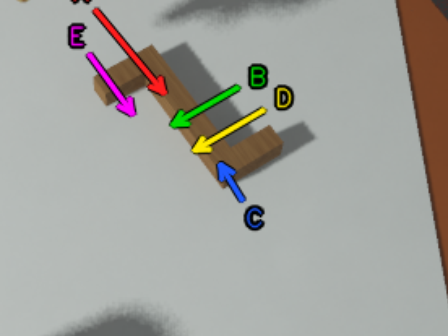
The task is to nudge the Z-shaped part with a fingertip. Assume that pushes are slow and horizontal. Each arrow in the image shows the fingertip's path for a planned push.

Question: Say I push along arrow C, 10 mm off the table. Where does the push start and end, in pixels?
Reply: From [242, 199] to [220, 164]

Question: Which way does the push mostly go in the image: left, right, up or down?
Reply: up

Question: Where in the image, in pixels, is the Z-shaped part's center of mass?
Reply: [186, 115]

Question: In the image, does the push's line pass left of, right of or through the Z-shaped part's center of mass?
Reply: Through it

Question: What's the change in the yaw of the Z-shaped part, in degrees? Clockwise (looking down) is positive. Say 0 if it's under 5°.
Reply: 0
